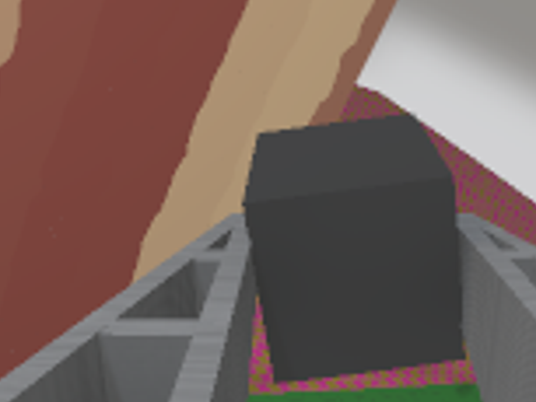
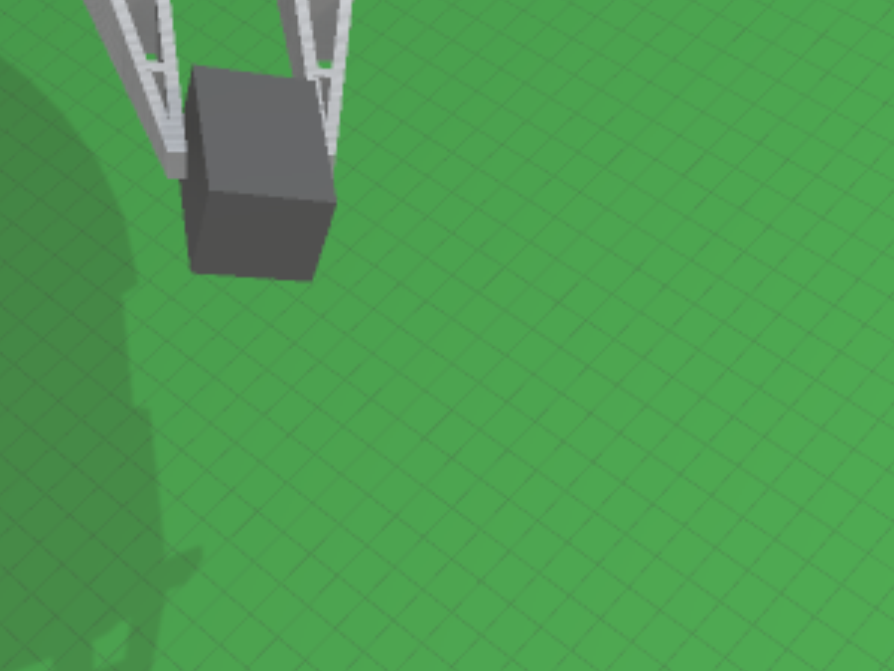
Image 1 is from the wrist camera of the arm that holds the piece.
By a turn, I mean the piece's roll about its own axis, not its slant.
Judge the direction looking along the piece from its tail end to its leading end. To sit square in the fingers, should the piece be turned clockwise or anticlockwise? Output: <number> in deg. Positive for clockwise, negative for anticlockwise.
8

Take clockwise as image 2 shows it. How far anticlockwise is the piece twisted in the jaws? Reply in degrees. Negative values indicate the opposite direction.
-8

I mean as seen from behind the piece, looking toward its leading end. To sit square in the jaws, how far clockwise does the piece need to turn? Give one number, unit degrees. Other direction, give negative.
8
